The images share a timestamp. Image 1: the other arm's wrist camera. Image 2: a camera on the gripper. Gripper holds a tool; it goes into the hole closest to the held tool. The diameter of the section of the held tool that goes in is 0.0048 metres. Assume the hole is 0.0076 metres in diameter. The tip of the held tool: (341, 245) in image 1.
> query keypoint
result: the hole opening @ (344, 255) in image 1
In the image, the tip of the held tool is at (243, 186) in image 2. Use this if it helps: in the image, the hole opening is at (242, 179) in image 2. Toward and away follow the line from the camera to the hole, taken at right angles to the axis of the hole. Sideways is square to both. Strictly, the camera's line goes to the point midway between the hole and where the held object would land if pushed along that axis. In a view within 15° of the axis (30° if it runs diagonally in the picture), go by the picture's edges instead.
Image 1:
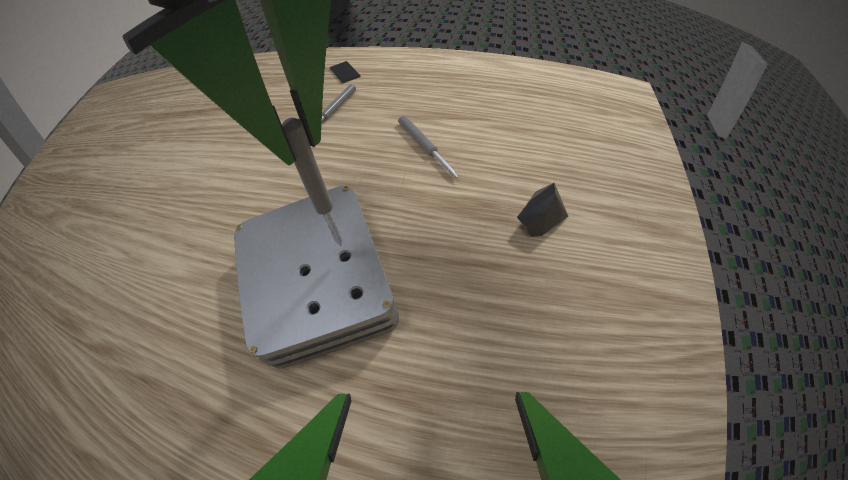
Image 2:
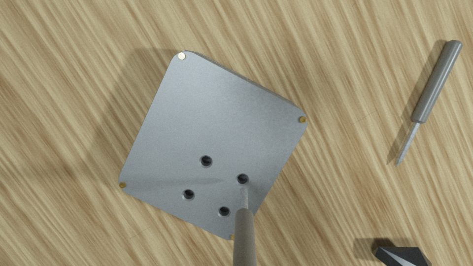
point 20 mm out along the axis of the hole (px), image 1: (336, 239)
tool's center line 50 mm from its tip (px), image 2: (244, 226)
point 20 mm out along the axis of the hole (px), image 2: (242, 191)
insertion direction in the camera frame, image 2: [0.02, -0.25, 0.97]
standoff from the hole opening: 12 mm
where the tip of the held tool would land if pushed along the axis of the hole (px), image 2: (243, 179)
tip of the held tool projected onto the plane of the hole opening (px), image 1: (345, 254)

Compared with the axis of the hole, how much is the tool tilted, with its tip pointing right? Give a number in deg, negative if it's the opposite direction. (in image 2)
0

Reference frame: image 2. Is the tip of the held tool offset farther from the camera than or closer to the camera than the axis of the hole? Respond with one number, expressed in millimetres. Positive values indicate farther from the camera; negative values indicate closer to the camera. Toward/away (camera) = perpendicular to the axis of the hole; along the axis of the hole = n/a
0
